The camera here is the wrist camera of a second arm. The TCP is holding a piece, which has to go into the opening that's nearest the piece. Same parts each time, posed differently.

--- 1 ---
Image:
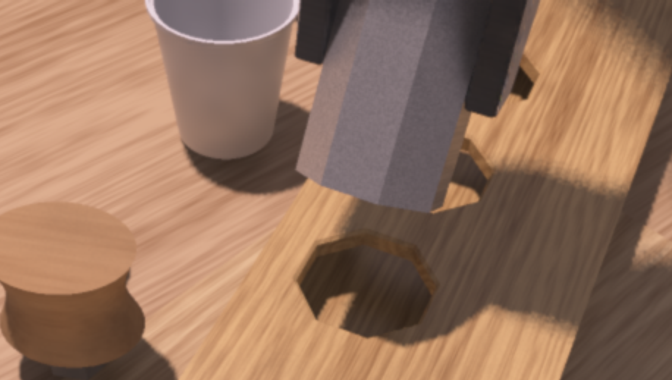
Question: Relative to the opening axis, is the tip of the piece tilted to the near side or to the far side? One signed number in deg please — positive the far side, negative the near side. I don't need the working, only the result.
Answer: -34
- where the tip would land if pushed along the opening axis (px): (358, 275)
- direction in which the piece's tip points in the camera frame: [-0.25, 0.91, 0.33]
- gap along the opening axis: 33.9 mm

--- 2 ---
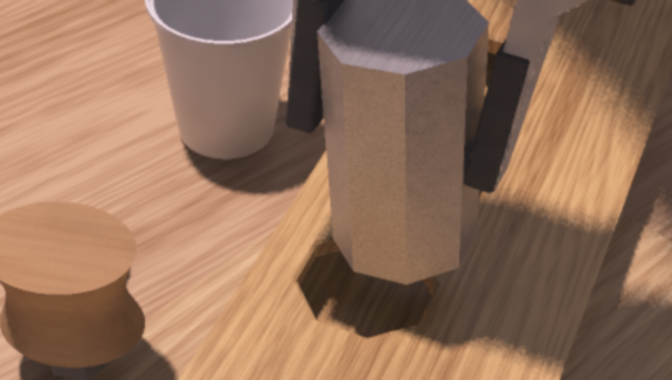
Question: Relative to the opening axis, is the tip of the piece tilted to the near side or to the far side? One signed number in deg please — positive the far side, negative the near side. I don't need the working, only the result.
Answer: -4
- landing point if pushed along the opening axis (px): (398, 267)
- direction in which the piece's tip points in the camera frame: [0.09, 0.68, 0.73]
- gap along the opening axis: 13.4 mm

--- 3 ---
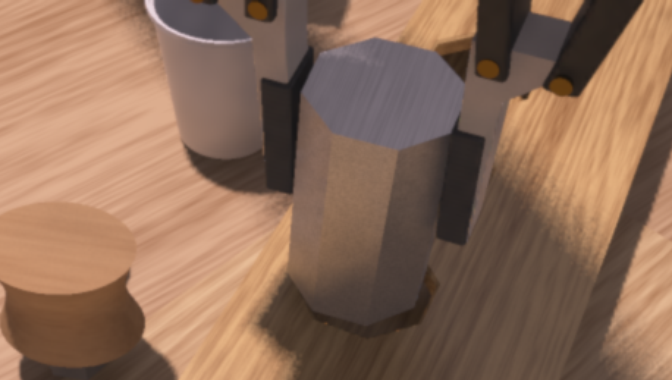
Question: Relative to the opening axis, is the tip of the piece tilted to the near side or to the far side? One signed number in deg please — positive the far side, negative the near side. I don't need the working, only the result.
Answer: +1
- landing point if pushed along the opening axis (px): (356, 279)
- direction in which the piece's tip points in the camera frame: [-0.05, 0.59, 0.81]
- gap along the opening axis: 3.9 mm

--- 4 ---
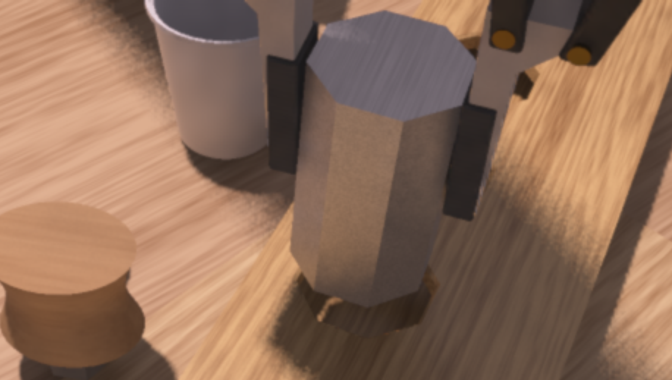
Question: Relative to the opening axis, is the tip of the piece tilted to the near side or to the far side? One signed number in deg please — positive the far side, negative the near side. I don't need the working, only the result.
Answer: 0
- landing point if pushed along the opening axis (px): (357, 277)
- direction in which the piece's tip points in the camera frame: [-0.05, 0.60, 0.80]
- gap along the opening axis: 11.0 mm

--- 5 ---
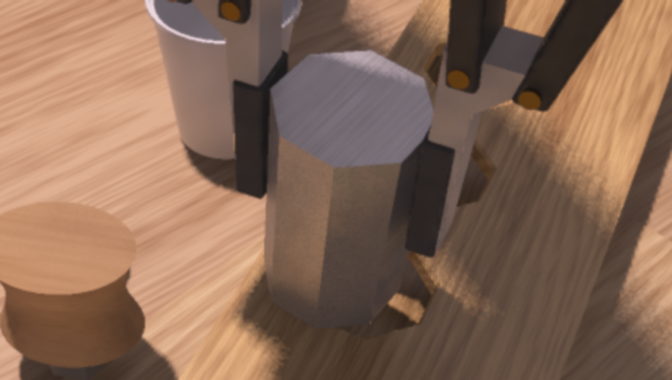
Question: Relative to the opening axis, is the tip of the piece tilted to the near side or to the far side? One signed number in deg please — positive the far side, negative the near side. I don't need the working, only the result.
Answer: +4
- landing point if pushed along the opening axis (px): (330, 277)
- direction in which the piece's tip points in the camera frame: [-0.04, 0.54, 0.84]
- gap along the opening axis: 1.9 mm

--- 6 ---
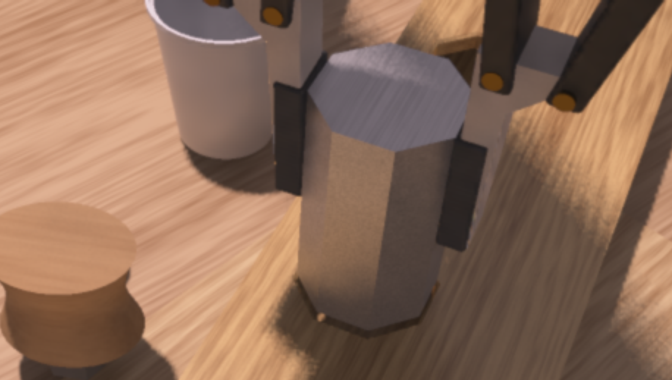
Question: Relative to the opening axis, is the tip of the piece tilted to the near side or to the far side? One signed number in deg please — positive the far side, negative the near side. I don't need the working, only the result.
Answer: 0
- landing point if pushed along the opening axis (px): (366, 281)
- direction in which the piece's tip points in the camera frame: [-0.03, 0.61, 0.79]
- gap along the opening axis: 2.4 mm
